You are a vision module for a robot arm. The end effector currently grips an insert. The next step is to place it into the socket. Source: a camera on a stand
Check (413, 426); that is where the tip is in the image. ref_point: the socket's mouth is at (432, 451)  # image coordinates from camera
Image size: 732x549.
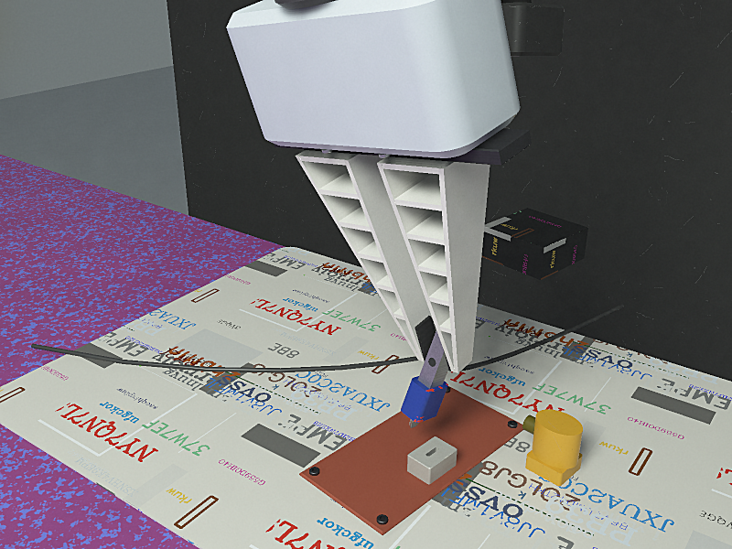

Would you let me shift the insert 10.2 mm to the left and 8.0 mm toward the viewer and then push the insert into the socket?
No. That move goes the wrong way. Swing the insert's top 16° to the left and 4° toward the viewer, pivoting on its tip. Shift the insert 10.2 mm to the right and 8.0 mm toward the viewer. Then push it straight in.
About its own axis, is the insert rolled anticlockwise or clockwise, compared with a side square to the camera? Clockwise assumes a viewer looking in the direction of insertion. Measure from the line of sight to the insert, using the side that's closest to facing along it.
Clockwise
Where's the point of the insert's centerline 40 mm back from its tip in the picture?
(438, 360)
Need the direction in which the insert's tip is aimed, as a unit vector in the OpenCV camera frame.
[-0.28, 0.88, 0.38]
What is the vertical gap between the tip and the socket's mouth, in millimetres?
8.6 mm
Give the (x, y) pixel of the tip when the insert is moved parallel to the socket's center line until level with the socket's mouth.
(412, 440)
